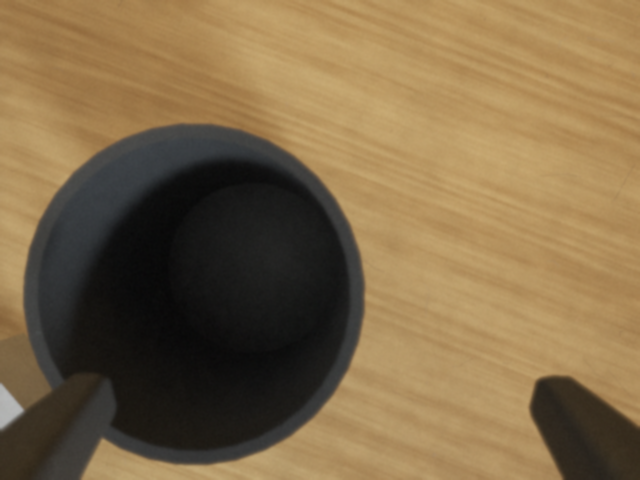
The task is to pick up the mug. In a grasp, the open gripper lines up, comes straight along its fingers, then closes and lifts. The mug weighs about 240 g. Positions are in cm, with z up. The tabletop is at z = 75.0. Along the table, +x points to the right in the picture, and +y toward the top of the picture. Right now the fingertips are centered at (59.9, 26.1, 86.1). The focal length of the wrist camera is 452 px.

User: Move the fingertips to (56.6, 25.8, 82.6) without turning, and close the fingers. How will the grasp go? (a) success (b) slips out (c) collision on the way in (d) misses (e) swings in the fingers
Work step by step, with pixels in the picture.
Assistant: Open fingertips: (54, 356) and (355, 357)
Their height above the table: 7.6 cm
Way in: clear.
The fingers overlap it by 2.3 cm from their tips.
Width at the pads: 7.3 cm
Once gripped, the pads press on it about 20° from head-on.
Weight: about 240 g
Center of mass: (225, 286)
The pads can hold that.
Answer: a

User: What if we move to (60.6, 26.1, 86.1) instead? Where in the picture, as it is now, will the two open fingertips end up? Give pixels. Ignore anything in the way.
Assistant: (149, 392) and (568, 394)

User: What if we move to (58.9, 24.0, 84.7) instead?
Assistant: (97, 459) and (458, 461)
